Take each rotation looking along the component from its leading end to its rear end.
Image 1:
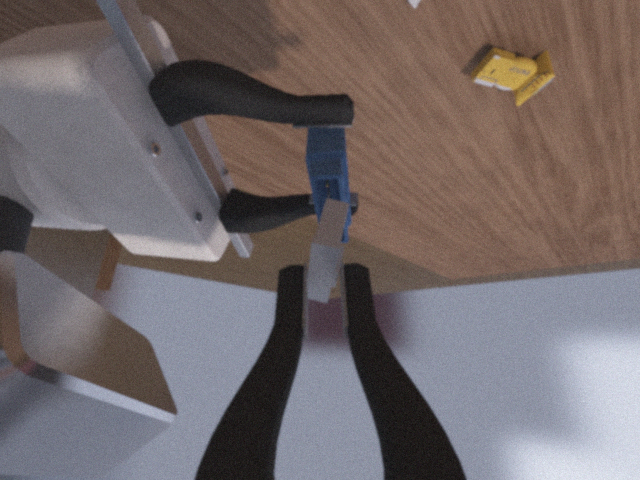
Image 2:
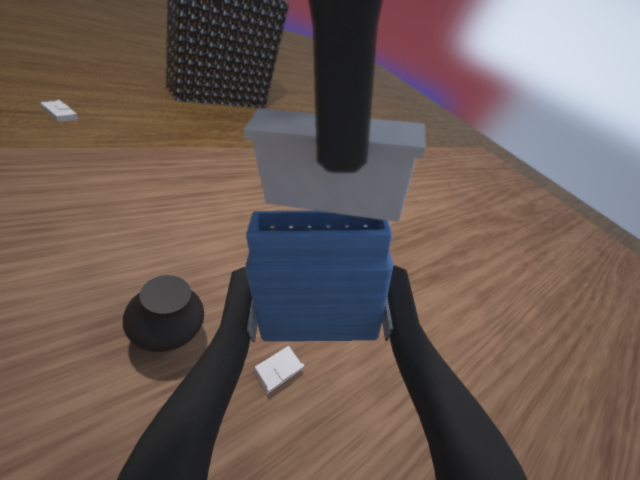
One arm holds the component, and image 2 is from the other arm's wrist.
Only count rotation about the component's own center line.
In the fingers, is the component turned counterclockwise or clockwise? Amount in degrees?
Counterclockwise, 6 deg
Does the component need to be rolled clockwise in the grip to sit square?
Yes
